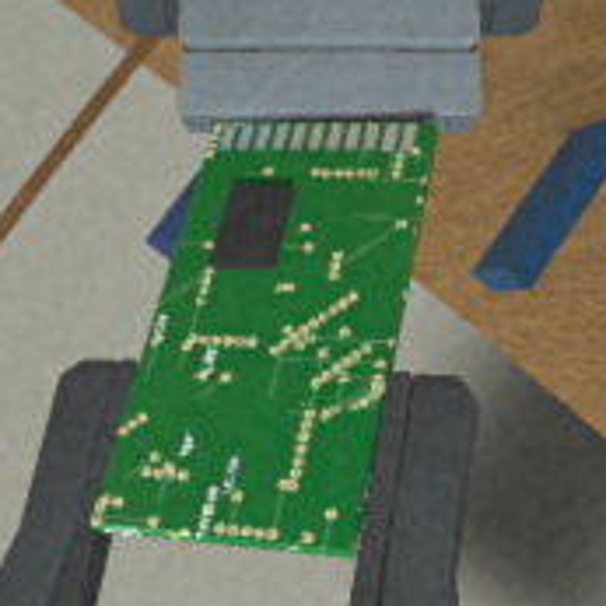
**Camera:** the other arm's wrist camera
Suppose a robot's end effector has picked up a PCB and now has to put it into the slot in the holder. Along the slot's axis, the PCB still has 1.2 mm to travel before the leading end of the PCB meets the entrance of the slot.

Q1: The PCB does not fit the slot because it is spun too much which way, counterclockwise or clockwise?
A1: counterclockwise

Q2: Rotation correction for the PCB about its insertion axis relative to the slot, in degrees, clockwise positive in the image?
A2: +15

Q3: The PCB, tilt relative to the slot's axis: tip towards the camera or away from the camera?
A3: away

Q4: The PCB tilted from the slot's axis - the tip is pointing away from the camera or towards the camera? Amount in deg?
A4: 27° away

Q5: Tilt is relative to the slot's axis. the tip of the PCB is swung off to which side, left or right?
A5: right

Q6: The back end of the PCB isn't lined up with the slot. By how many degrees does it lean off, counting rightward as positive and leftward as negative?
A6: -11°
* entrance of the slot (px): (329, 123)
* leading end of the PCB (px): (325, 126)
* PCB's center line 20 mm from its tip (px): (285, 276)
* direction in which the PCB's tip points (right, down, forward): [0.19, -0.88, 0.44]
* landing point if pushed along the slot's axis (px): (325, 115)
